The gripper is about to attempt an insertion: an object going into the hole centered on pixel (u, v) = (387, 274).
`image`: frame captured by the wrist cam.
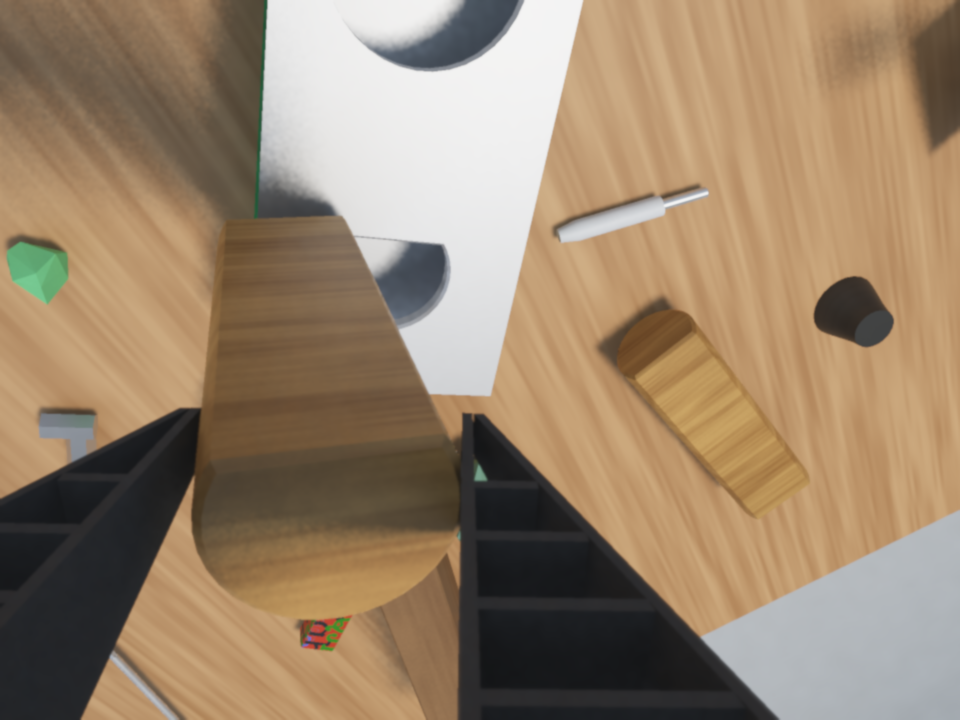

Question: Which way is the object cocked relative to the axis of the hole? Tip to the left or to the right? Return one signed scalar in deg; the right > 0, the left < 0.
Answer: -4

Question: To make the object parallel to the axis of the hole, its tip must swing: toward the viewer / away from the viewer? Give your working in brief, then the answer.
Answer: Tip at (288,254)
50 mm back along its center line: (301,329)
If it were straight, that would be at (290,358)
The difference has a component of 26.2 px toward the viewer
At about 4.45 px/mm, that's 26.2 / 4.45 = 5.9 mm
Its back end leans asin(5.9 / 50) = 7° that way, so its tip points away from the viewer
So: toward

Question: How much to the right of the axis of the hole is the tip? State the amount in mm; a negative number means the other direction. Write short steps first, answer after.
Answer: Tip at (288,254), hole at (387,274)
Gap along the axis ≈ 8.8 mm
Pushed straight in, it lands at (287,240)
Its miss has a component of 92.8 px to the left
Scale that way ≈ 3.8 px/mm
Offset = 92.8 / 3.8 = 24.4 mm
So: -24.4

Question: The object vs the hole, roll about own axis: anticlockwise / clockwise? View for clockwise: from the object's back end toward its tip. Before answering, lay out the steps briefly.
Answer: Across its tip, its midline runs from (223,257) to (350,251)
Matched to the hole, that would run from (222,249) to (350,258)
So it's rolled about 7° anticlockwise
So: anticlockwise

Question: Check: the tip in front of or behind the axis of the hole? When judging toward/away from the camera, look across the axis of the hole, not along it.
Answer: in front

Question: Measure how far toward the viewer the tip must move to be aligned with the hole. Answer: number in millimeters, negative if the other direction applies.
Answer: -13.7

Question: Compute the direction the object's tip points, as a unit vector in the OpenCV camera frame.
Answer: [-0.27, -0.40, 0.87]
